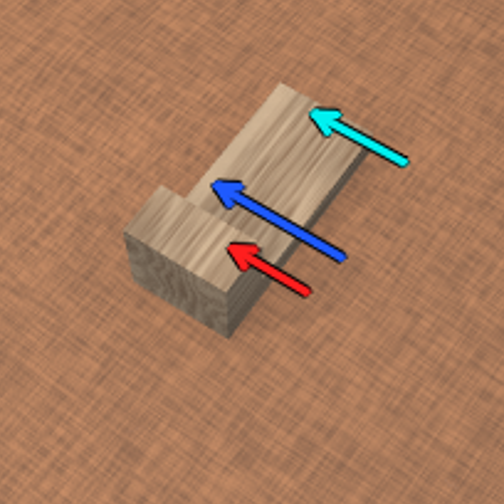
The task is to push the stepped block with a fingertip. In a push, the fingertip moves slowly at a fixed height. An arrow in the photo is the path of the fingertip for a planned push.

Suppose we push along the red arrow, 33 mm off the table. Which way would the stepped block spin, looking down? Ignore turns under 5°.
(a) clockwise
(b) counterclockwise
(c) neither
a
